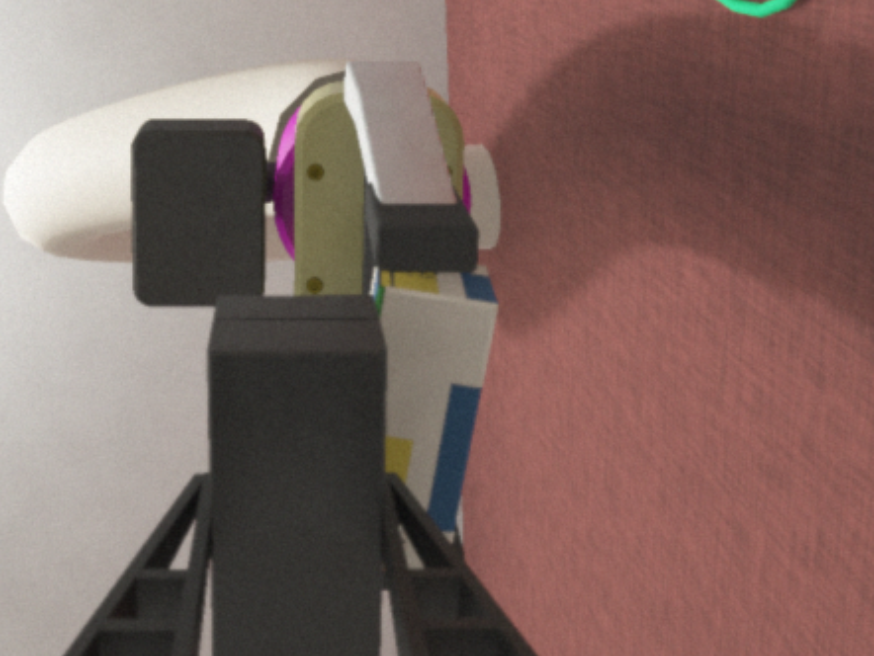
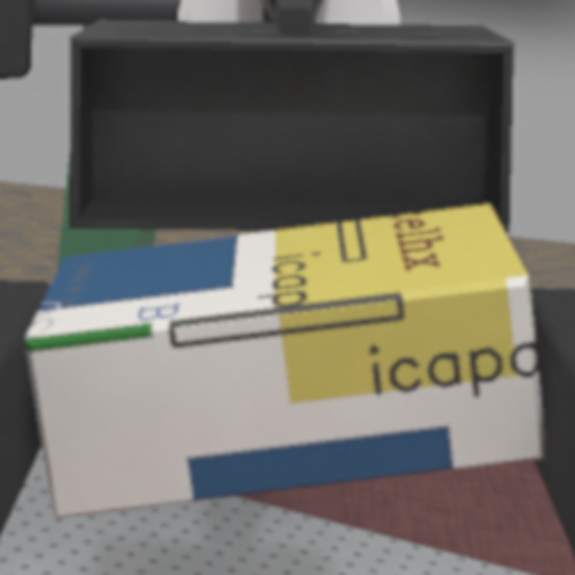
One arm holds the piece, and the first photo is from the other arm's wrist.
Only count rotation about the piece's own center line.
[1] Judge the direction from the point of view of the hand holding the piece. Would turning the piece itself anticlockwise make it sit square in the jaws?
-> No

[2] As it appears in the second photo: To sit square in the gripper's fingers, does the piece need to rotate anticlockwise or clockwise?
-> Clockwise

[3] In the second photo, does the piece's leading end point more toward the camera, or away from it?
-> Away

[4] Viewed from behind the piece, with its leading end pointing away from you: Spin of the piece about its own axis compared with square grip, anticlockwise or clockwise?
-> Anticlockwise

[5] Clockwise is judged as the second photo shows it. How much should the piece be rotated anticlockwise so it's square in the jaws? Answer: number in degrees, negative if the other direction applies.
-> -8
